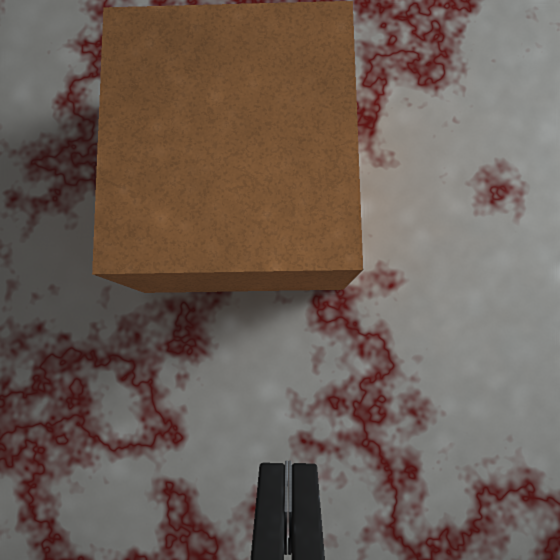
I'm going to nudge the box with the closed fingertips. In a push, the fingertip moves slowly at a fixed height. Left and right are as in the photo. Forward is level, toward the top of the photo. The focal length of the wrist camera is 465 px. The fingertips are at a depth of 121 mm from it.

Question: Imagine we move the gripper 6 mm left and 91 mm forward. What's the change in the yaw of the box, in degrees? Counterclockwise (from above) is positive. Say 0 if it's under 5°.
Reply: 11

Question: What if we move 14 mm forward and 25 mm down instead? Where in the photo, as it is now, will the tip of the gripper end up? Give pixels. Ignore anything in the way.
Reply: (288, 410)

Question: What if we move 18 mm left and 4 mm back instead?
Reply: (220, 494)
